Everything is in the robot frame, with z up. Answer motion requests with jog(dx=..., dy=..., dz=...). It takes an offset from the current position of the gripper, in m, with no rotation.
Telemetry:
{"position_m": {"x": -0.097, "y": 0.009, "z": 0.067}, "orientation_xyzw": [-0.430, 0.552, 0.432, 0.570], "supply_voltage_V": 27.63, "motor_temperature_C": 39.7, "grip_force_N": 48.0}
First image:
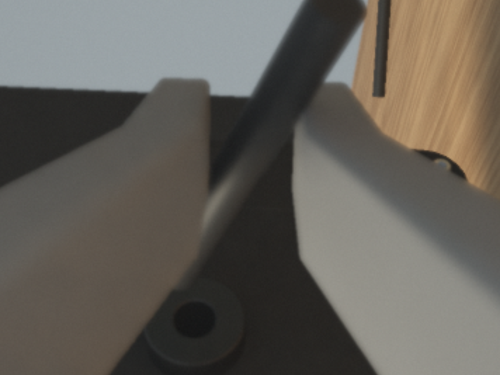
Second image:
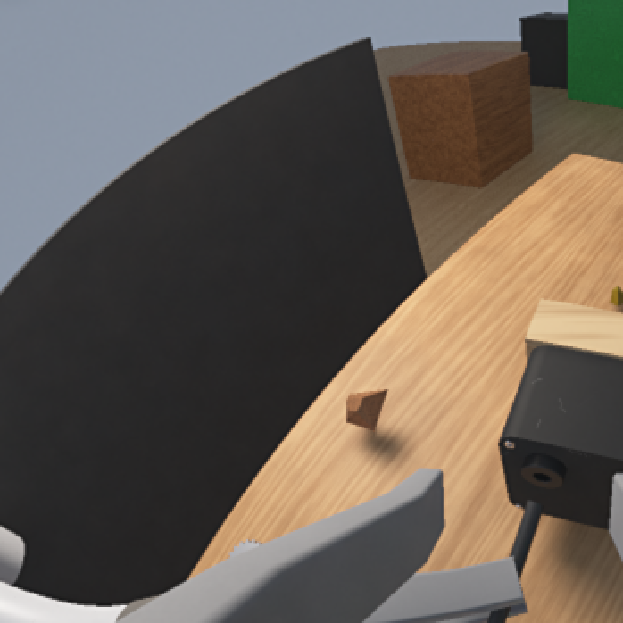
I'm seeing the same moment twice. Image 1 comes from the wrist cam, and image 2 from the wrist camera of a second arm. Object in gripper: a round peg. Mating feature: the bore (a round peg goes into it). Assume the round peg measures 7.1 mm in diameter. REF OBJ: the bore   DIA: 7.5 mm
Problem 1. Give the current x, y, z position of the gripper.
{"x": -0.097, "y": 0.009, "z": 0.067}
